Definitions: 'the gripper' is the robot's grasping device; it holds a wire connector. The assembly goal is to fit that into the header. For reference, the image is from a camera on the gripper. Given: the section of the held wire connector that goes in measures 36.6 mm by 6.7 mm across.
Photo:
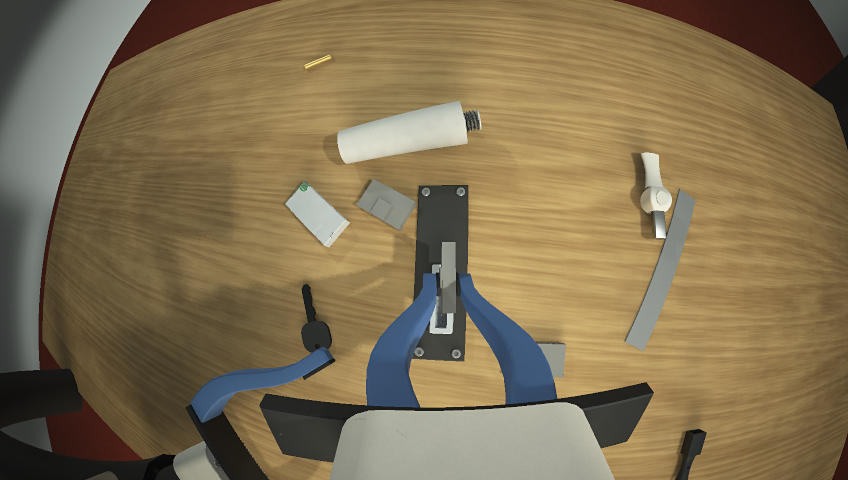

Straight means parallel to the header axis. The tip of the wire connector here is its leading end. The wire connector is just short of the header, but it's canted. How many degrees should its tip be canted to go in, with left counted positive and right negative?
-8°
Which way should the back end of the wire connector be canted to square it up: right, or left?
It should be canted left.
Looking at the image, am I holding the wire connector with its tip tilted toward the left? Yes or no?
Yes
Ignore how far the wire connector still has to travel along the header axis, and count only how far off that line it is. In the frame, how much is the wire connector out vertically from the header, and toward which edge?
11.5 mm, toward the top edge
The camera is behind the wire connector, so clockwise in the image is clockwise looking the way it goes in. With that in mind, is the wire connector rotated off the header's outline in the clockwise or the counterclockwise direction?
It's rotated off in the counterclockwise direction.
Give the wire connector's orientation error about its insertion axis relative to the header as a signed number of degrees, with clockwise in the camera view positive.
-2°
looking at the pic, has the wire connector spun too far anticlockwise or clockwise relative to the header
anticlockwise
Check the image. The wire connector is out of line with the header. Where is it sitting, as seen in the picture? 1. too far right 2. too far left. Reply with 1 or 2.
1
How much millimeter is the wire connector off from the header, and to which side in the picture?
4.1 mm to the right
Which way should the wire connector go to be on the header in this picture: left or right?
left
